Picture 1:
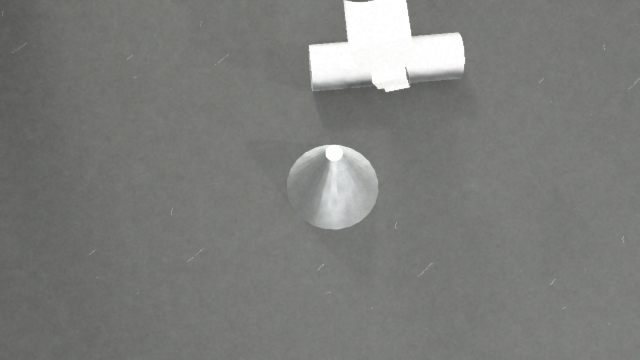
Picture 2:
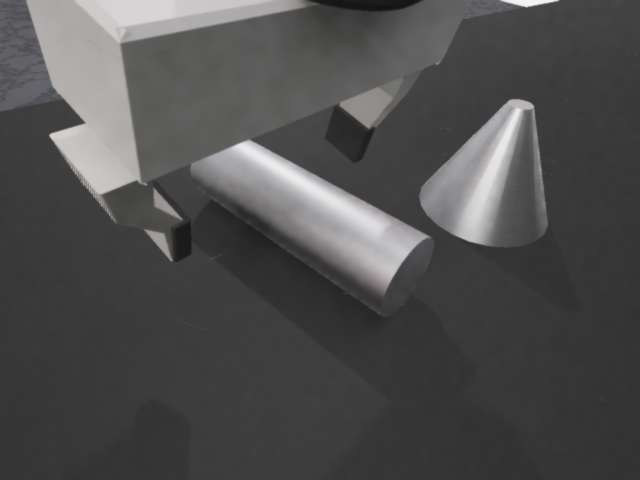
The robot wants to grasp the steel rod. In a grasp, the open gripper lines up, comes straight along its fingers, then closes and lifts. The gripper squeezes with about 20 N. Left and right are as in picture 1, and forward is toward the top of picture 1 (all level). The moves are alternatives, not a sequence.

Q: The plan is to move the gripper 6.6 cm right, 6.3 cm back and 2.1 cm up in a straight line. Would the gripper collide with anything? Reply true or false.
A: false

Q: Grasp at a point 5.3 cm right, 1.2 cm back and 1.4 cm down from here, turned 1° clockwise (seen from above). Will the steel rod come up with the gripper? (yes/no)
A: no

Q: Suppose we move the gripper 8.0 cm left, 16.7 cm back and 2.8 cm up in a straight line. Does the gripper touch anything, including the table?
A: Yes.

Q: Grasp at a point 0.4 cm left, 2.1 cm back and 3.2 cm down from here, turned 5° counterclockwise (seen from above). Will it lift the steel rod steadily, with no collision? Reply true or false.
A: true

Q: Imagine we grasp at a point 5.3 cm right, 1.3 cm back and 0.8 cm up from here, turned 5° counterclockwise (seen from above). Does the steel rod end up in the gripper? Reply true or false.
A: false

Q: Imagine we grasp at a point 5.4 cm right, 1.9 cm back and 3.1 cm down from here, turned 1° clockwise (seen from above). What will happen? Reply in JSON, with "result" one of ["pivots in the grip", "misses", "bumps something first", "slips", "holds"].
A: {"result": "pivots in the grip"}

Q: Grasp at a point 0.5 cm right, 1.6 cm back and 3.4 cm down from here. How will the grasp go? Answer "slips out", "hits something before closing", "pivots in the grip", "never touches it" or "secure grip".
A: secure grip

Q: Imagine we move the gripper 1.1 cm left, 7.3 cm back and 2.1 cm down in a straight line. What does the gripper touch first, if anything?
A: The steel rod
